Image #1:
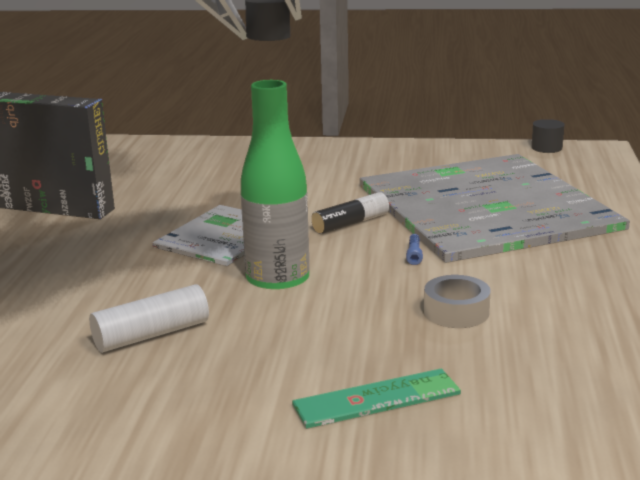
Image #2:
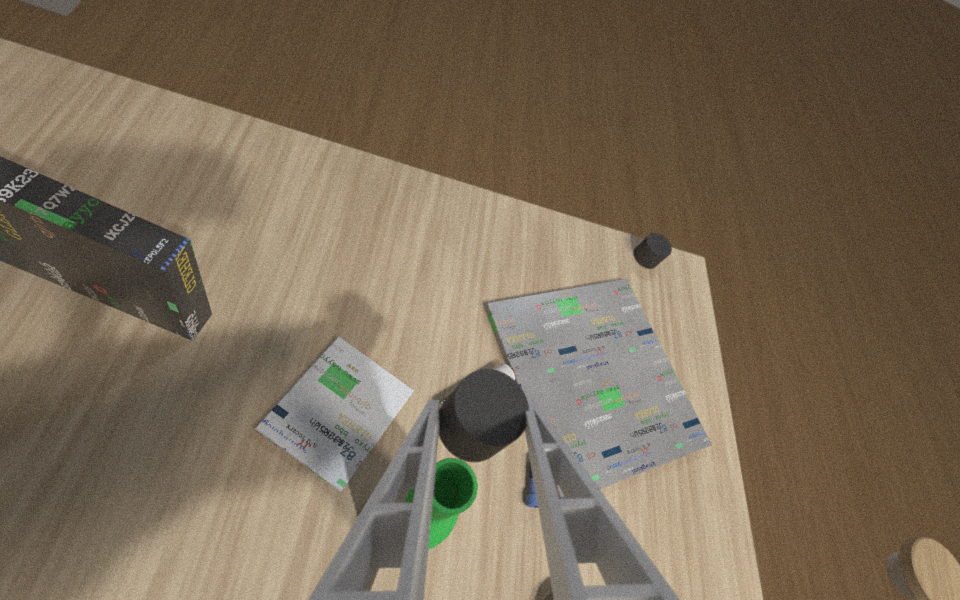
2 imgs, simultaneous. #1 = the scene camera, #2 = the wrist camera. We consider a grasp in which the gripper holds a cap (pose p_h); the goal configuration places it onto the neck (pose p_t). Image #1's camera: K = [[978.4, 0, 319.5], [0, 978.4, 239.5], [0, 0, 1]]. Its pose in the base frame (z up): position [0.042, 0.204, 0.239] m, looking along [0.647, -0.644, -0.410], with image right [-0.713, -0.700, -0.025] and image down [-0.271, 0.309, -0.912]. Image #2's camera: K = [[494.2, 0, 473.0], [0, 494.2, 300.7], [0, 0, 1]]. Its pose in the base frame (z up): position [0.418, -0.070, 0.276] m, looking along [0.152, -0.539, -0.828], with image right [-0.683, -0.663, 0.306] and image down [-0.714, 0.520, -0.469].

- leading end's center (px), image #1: (268, 37)
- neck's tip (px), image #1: (268, 84)
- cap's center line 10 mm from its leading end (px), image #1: (267, 17)
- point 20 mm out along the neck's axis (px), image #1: (266, 45)
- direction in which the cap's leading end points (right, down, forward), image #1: [0.00, 0.93, 0.37]
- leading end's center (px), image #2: (471, 425)
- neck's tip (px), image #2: (452, 485)
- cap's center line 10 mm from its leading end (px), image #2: (482, 415)
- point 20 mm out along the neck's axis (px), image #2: (470, 474)
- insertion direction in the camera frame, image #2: [-0.31, 0.47, 0.83]
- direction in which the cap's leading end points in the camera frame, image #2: [-0.33, 0.50, 0.80]
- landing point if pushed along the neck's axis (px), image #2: (453, 441)
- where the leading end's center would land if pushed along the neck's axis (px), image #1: (270, 76)

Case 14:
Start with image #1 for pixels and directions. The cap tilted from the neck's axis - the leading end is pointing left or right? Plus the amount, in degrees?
left, 1°

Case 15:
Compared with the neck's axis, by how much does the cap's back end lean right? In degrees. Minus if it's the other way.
1

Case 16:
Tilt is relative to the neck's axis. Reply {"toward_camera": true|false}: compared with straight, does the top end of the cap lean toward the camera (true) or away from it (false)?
{"toward_camera": false}

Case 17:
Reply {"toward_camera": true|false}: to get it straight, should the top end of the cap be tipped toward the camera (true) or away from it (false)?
{"toward_camera": true}

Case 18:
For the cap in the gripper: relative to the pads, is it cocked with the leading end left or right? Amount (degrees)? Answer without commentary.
left, 20°

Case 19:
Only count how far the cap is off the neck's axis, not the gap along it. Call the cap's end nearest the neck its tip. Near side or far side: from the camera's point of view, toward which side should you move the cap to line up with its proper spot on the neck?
Near side

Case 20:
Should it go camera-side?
Yes.
